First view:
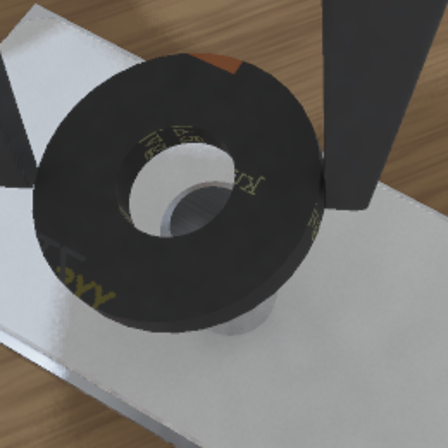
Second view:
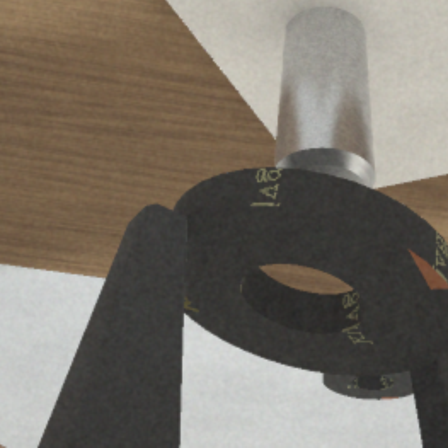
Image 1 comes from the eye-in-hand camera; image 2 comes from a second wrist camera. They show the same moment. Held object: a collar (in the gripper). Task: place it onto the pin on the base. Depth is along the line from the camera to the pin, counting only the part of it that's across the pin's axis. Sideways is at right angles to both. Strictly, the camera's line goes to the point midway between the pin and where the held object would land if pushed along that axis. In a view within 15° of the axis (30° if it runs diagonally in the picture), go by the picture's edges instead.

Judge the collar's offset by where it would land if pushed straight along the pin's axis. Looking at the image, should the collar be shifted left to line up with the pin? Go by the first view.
No
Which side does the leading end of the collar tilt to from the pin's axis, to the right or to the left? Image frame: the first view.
right
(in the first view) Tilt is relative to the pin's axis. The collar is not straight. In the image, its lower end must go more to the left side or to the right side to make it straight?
left
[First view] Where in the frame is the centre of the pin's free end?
(211, 223)
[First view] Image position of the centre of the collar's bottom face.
(186, 195)
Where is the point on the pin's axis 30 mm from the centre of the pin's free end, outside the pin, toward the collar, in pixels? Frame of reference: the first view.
(186, 142)
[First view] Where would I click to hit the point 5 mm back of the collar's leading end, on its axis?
(177, 183)
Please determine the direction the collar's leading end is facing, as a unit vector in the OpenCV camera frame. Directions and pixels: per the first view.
[0.11, 0.38, 0.92]
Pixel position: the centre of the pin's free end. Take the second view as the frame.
(324, 187)
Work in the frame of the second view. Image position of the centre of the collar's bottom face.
(308, 260)
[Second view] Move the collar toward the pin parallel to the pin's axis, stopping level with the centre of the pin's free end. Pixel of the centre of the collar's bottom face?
(310, 185)
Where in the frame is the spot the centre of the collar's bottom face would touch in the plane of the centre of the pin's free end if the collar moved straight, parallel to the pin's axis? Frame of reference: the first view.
(197, 227)
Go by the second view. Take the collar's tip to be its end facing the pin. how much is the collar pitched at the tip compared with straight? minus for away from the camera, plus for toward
-4°
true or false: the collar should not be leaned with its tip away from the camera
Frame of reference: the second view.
true
